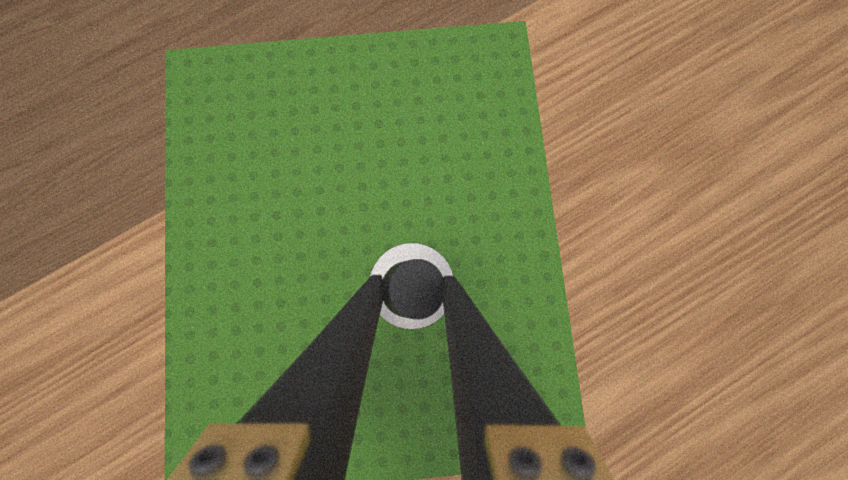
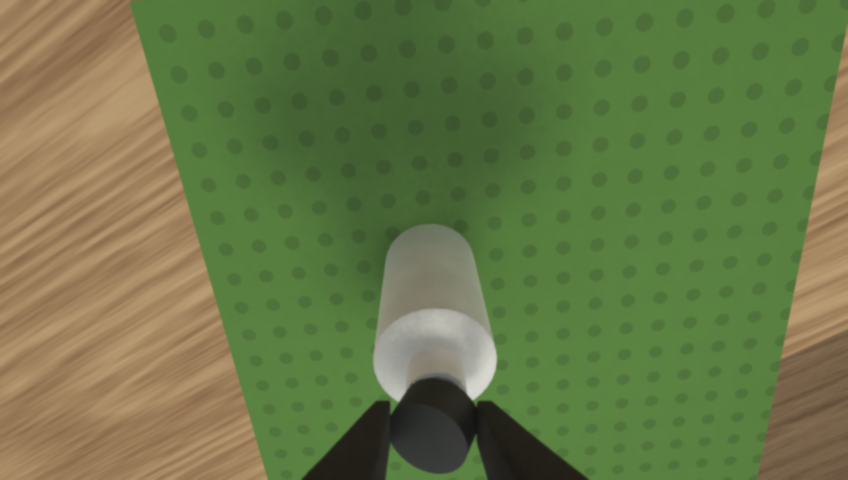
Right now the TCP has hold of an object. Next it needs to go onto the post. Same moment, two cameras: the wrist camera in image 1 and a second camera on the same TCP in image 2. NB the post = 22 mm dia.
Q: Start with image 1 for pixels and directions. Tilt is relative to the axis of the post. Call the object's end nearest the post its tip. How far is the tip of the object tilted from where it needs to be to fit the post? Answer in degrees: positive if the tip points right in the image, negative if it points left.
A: -22°
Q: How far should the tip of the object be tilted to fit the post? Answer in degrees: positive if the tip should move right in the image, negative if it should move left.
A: +22°
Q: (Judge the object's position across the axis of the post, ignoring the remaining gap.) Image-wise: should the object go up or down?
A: Up
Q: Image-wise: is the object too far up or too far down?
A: Too far down
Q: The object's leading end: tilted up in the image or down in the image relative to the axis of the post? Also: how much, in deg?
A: 0 degrees
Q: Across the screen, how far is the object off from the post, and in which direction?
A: 1 mm to the left
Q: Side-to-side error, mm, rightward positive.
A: -1 mm
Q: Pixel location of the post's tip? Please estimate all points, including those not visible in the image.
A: (410, 284)
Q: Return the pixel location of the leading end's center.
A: (407, 288)
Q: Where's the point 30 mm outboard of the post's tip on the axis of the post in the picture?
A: (408, 283)
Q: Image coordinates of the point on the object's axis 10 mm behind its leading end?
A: (415, 288)
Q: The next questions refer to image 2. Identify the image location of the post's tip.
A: (436, 397)
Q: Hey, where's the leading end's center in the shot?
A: (440, 411)
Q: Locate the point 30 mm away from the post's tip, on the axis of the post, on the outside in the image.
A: (440, 462)
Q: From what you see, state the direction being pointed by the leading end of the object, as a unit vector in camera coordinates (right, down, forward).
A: [0.37, -0.37, 0.85]
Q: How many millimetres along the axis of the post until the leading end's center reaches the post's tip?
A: 10 mm
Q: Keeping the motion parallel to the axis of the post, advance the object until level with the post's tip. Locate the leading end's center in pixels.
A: (439, 392)
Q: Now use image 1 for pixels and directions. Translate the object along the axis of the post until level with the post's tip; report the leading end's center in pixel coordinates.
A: (408, 289)
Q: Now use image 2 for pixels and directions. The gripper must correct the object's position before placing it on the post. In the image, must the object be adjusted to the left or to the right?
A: To the left
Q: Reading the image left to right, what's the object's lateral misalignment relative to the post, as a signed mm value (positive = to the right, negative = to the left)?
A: +1 mm
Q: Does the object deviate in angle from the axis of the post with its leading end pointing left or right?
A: Right
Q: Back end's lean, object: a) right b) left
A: b
